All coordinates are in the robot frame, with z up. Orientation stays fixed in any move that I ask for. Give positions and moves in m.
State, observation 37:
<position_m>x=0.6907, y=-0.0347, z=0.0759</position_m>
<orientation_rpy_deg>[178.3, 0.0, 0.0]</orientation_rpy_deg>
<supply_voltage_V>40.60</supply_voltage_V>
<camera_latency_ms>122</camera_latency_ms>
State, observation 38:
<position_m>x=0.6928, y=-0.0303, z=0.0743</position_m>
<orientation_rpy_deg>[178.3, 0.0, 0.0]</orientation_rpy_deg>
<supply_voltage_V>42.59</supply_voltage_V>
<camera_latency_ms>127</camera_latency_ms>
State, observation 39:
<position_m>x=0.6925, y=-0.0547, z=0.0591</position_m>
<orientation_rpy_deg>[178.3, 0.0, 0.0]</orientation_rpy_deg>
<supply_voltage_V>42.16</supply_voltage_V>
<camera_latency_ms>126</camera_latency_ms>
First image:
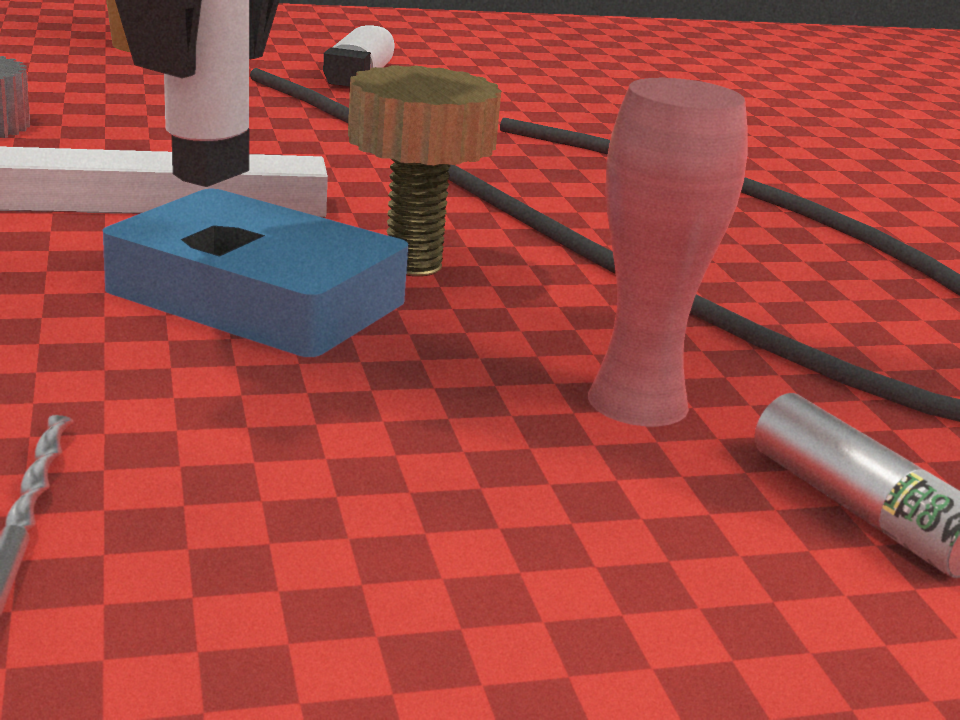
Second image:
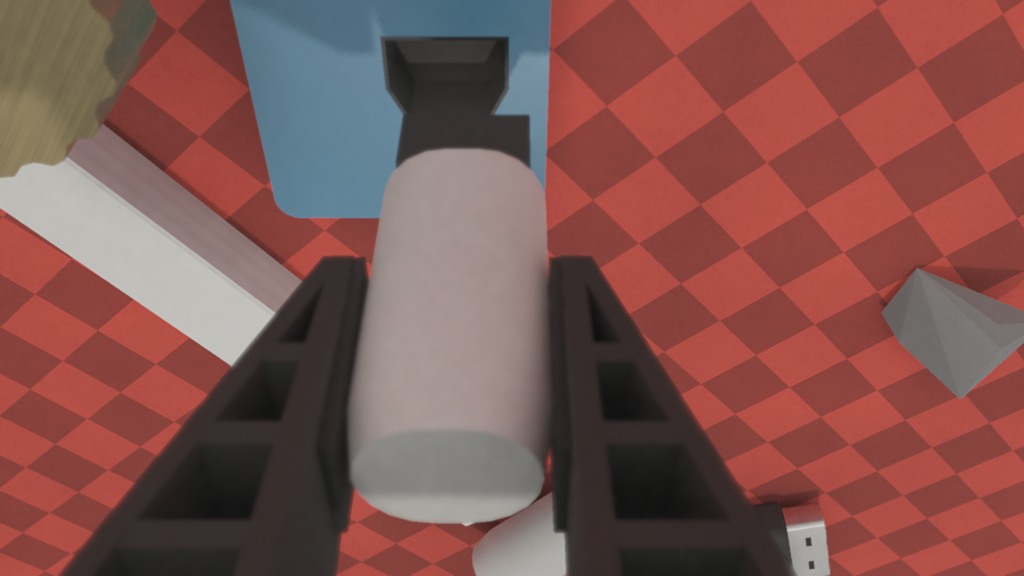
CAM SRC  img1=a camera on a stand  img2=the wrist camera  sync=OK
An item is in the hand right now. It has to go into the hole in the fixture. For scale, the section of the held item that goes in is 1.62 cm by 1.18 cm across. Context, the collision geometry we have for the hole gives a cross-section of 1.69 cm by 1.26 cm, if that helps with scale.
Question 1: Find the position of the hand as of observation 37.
x=0.6907, y=-0.0347, z=0.0759

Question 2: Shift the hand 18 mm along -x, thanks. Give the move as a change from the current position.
x=-0.0180, y=0.0000, z=0.0000

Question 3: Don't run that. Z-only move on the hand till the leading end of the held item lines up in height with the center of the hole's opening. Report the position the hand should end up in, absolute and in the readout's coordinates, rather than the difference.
x=0.6925, y=-0.0547, z=0.0419

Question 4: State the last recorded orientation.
[178.3, 0.0, 0.0]
